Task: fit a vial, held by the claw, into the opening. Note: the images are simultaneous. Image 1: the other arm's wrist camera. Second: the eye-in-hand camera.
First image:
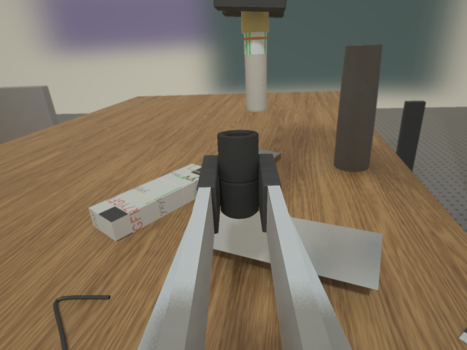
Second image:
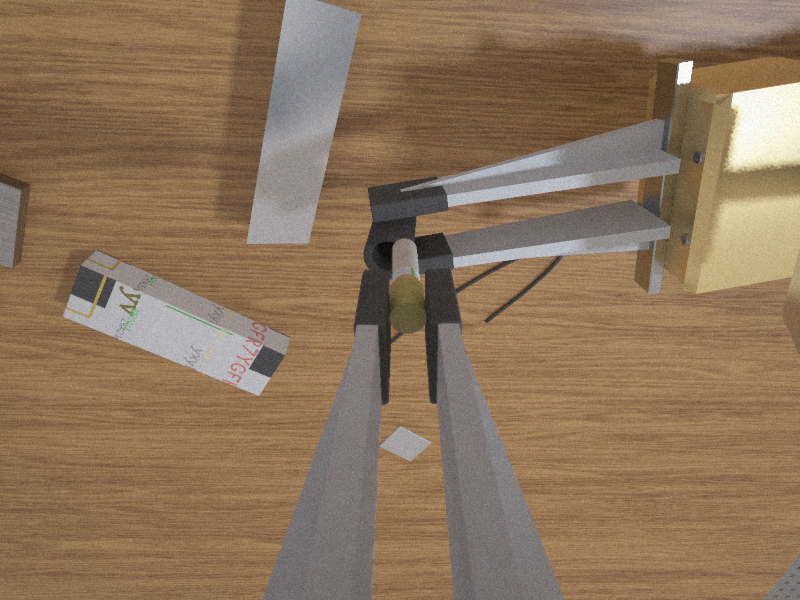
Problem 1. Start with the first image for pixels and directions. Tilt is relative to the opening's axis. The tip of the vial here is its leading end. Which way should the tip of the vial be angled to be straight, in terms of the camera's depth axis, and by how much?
Toward the camera, 5°
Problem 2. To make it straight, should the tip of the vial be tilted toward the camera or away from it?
The tip should be tilted 5° toward the camera.
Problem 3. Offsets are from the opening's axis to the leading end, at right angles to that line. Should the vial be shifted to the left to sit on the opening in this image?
Yes
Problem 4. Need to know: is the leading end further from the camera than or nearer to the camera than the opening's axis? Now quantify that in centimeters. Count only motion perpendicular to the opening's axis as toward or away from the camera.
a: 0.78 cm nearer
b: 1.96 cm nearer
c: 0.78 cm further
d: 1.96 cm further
a
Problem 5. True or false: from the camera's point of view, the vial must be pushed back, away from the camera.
True
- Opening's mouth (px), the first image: (237, 133)
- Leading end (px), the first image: (256, 109)
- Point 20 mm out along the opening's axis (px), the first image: (236, 86)
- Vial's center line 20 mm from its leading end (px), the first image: (255, 57)
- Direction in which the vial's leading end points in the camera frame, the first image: [0.04, 0.92, 0.38]
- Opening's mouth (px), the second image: (387, 257)
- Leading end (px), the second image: (404, 248)
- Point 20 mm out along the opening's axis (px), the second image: (382, 283)
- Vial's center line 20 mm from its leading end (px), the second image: (405, 276)
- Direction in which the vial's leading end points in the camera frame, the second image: [-0.03, -0.52, 0.85]
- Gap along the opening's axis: 1.10 cm
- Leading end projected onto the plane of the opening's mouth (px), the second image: (406, 235)
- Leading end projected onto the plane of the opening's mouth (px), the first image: (256, 136)
